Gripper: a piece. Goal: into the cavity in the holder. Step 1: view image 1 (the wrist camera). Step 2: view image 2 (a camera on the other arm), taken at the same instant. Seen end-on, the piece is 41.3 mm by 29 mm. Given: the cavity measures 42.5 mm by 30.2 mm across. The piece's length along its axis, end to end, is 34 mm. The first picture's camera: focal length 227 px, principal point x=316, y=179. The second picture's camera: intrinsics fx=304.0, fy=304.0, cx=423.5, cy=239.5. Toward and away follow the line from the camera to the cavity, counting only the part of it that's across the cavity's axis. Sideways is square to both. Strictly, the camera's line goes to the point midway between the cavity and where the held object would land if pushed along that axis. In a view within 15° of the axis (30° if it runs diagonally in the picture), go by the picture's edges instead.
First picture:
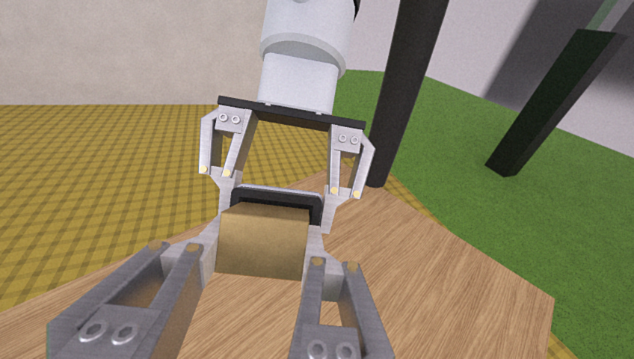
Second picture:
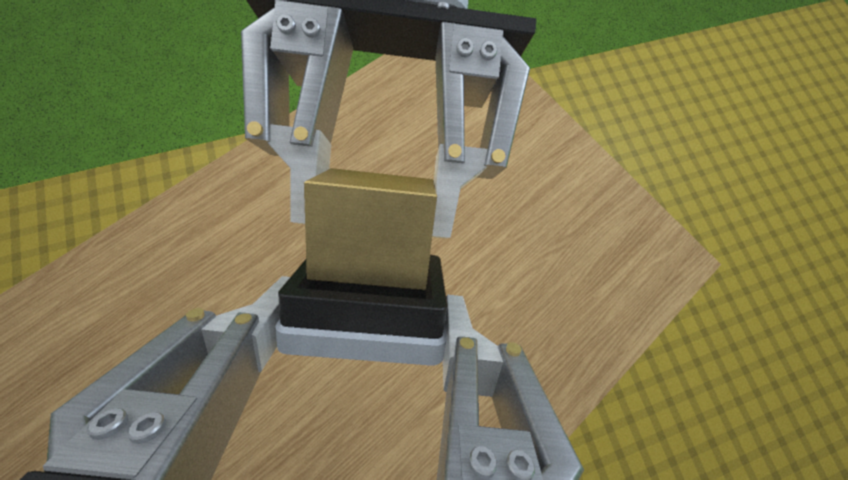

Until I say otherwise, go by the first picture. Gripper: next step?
It's lined up and straight, so guide it straight in.
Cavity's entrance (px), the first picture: x=273, y=227
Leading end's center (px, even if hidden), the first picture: x=272, y=228
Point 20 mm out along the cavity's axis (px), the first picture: x=267, y=237
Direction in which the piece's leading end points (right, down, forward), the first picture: [-0.04, -0.04, 1.00]
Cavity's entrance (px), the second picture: x=372, y=271
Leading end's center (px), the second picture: x=372, y=267
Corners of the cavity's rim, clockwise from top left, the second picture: x=329, y=251, x=425, y=260, x=426, y=296, x=304, y=285
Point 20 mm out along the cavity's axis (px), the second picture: x=375, y=223
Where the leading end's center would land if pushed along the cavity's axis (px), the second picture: x=372, y=271
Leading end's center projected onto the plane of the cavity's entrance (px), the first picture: x=273, y=227
